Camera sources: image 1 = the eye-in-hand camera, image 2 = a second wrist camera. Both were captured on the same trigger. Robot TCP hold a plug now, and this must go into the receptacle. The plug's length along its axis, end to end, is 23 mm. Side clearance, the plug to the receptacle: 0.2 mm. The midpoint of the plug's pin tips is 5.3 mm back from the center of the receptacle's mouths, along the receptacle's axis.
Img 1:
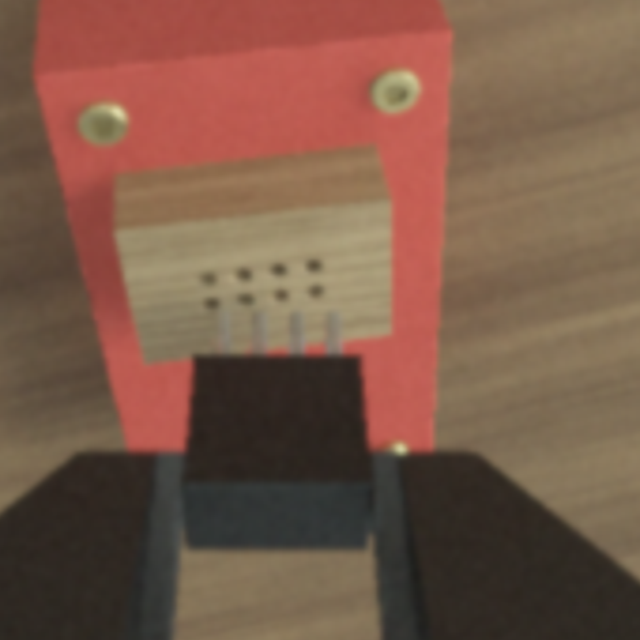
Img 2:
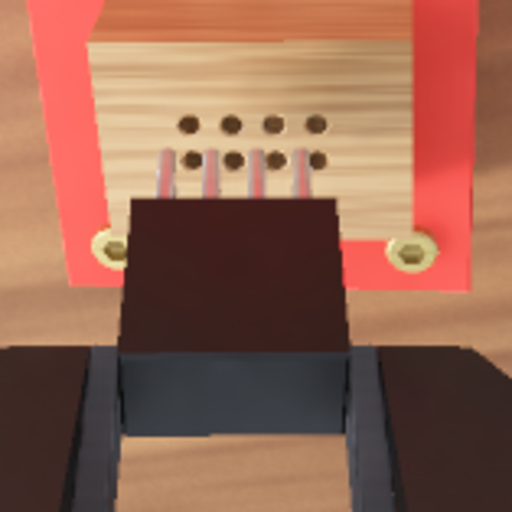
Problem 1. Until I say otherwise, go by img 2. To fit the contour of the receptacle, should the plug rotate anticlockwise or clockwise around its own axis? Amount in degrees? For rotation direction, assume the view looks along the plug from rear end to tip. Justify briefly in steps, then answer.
Across its tip, its midline runs from (161, 171) to (306, 171)
Matched to the receptacle, that would run from (161, 175) to (306, 167)
So it's rolled about 4° clockwise
So: anticlockwise, 4°
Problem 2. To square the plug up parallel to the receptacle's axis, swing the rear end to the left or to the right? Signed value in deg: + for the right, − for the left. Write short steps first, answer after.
Tip at (234, 171)
20 mm back along its center line: (233, 361)
If it were straight, that would be at (202, 335)
The difference has a component of 35.9 px to the right
At about 14.93 px/mm, that's 35.9 / 14.93 = 2.4 mm
Its rear end leans asin(2.4 / 20) = 7° that way, so its tip points to the left
So: -7
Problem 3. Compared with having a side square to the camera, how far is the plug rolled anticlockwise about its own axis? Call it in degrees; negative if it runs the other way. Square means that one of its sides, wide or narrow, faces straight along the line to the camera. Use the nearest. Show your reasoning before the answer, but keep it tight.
Across its tip, its midline runs from (161, 171) to (306, 171)
Square to the camera, that would run from (161, 171) to (306, 171)
So it's rolled about 0°
So: 0
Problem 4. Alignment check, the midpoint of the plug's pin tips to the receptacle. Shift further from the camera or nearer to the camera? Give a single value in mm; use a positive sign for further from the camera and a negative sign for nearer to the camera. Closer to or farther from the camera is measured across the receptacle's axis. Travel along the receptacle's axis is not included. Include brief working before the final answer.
Img 2: tip at (234, 171), receptacle at (254, 144)
Img 1: tip at (277, 329), receptacle at (261, 286)
Let g be the gap along the axis, d the offset away from img 2's camera, and s the offset to the right in img 2
s ≈ -1.2 mm
In img 2 it looks 2.4 mm out along the axis: 0.53 g + 0.85 d + 0.01 s = 2.4
In img 1 it looks 4.3 mm out along the axis: 0.71 g - 0.68 d - 0.16 s = 4.3
Solving: g = 5.3 mm, d = -0.5 mm
So: 0.5
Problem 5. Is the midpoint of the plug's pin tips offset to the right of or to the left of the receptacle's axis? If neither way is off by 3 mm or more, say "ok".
ok
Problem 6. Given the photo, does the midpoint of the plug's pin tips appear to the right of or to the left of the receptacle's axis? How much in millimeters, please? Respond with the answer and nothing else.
left, 1.2 mm
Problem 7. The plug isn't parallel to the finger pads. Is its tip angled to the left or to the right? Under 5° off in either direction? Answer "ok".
ok
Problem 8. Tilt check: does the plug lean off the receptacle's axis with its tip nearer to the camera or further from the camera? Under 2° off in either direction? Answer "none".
nearer
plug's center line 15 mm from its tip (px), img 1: (277, 444)
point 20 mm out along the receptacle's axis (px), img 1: (282, 450)
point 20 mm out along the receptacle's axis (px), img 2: (227, 294)
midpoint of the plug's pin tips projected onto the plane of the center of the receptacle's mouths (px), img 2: (240, 136)
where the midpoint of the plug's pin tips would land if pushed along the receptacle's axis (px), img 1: (272, 290)
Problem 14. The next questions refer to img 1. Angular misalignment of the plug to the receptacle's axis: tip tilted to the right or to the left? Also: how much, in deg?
right, 5°
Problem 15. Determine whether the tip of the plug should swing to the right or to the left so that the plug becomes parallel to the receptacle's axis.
left
